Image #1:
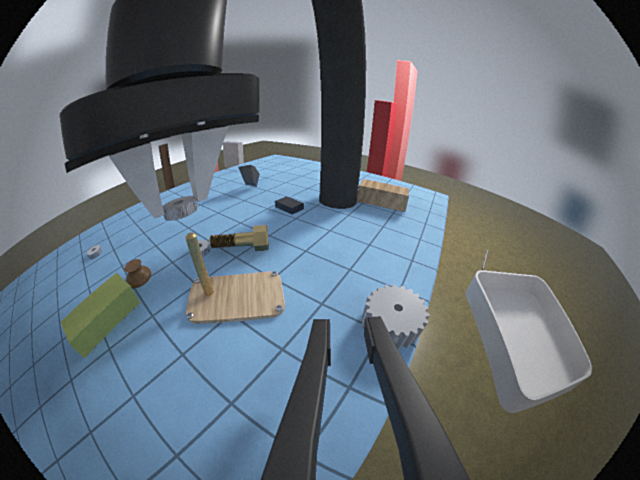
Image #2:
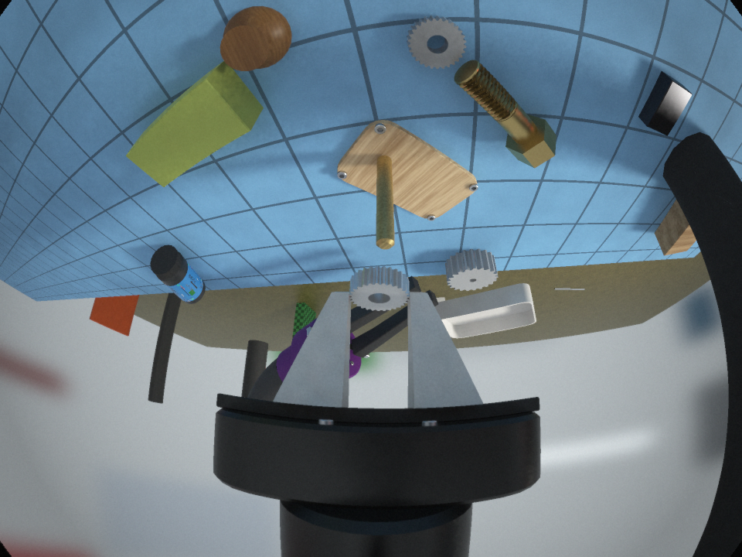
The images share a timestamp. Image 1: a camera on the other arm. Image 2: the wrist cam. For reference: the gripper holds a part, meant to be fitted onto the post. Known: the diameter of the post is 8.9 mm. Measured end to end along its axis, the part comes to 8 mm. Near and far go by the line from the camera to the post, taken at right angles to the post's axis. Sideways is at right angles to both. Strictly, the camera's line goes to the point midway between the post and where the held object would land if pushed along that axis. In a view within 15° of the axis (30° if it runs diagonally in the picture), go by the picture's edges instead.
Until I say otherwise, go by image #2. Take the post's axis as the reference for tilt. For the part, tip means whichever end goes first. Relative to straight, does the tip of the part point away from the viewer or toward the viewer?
away
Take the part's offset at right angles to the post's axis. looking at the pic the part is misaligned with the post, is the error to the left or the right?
to the left
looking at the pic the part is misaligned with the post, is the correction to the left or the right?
to the right
